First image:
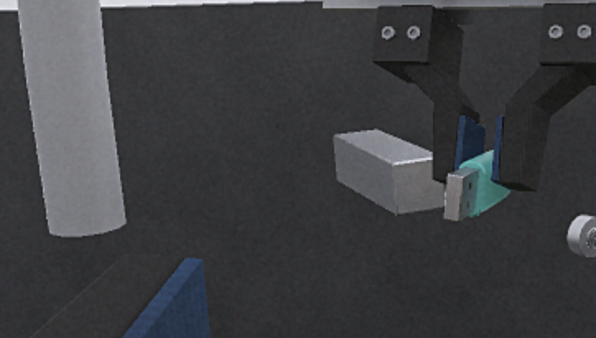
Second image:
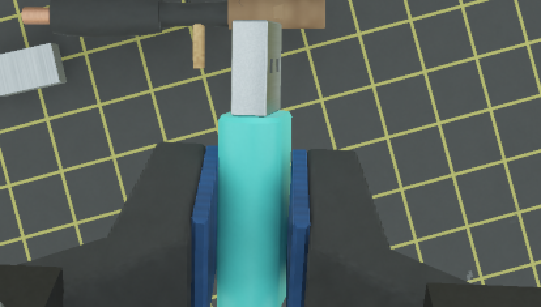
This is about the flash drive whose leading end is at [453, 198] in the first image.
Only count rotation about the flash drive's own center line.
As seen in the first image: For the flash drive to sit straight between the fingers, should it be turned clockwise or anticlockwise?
anticlockwise
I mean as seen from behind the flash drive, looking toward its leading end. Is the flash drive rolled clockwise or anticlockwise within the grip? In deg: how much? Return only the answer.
9° anticlockwise
